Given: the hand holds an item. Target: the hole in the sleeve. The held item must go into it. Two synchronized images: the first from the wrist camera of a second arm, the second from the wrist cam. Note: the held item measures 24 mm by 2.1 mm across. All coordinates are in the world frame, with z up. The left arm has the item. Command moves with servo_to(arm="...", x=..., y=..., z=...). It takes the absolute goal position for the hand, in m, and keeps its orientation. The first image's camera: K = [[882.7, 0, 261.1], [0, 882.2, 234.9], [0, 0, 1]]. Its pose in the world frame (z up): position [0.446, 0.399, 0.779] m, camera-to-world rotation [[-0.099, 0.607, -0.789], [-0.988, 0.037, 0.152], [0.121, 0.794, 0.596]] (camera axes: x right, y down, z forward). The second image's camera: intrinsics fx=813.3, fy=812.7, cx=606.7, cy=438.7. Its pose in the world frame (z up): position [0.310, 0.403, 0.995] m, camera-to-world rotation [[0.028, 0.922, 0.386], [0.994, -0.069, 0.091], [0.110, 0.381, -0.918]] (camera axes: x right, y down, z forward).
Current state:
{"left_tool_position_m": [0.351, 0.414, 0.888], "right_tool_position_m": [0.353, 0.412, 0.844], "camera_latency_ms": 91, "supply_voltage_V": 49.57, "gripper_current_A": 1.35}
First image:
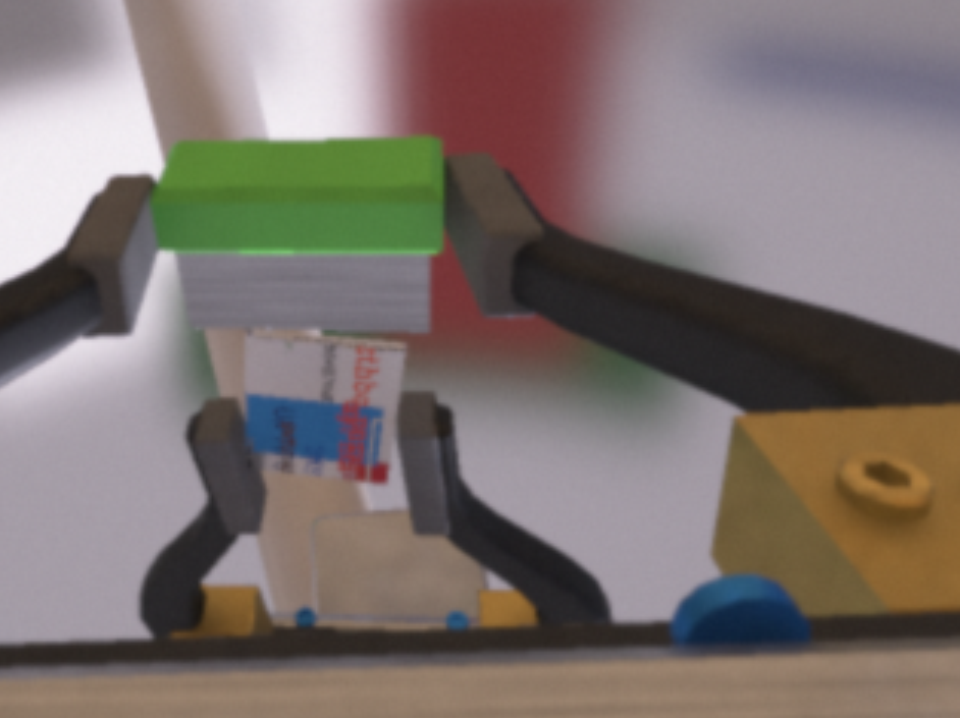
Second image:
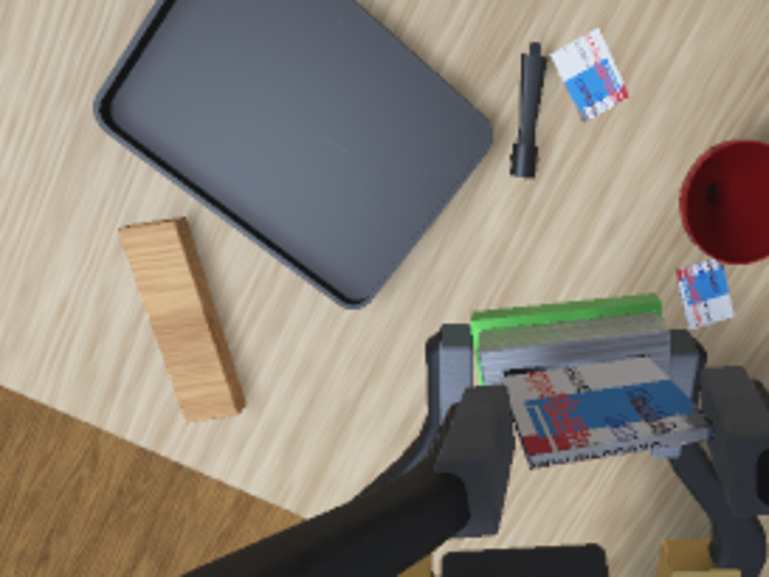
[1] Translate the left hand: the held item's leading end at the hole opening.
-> servo_to(arm="left", x=0.354, y=0.415, z=0.879)
